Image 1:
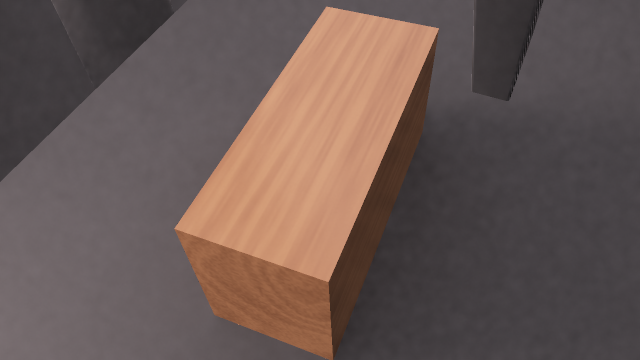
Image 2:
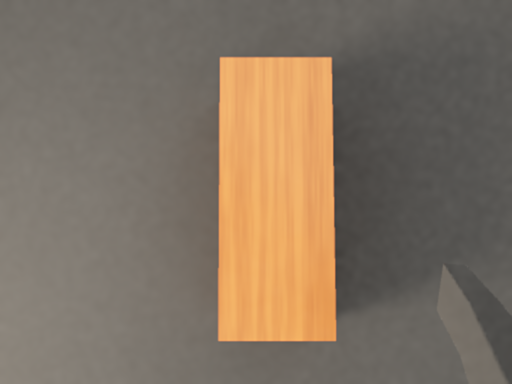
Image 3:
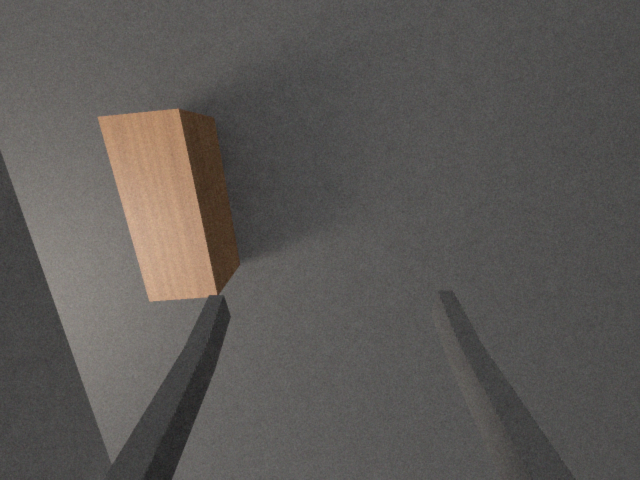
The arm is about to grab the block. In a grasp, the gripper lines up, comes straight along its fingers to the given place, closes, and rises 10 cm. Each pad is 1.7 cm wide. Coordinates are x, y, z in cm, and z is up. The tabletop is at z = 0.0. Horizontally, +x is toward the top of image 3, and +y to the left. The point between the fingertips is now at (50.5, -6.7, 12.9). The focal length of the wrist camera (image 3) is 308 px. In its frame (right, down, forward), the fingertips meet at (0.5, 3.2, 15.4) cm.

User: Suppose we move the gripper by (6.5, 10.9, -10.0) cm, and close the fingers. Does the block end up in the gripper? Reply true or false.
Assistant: true

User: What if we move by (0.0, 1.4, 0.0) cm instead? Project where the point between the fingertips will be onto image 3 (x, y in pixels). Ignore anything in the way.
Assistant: (302, 304)

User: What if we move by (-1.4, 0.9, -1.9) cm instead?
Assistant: (313, 310)

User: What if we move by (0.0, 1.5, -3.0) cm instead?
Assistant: (303, 279)

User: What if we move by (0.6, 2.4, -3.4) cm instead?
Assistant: (289, 267)

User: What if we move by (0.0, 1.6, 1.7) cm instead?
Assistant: (294, 322)

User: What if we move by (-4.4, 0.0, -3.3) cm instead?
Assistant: (329, 340)

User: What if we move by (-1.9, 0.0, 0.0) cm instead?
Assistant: (329, 337)

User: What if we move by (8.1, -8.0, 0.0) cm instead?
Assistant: (524, 131)
